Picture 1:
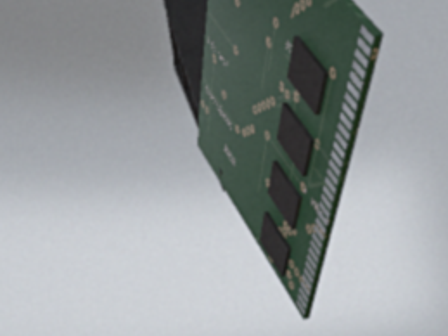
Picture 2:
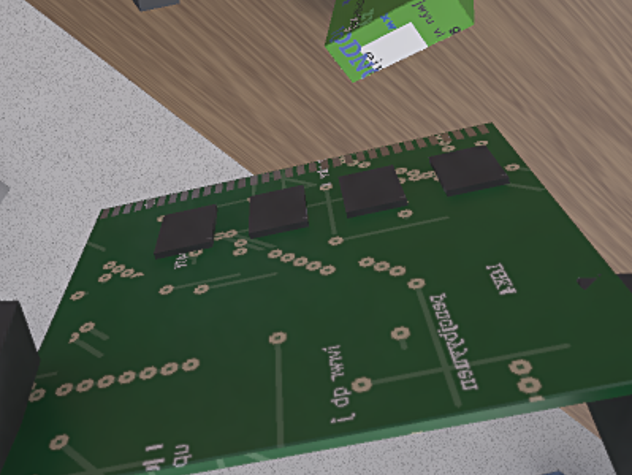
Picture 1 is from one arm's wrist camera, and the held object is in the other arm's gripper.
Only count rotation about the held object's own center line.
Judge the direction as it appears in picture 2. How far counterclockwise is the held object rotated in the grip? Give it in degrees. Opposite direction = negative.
+11

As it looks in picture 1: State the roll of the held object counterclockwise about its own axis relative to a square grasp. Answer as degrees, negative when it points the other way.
-11
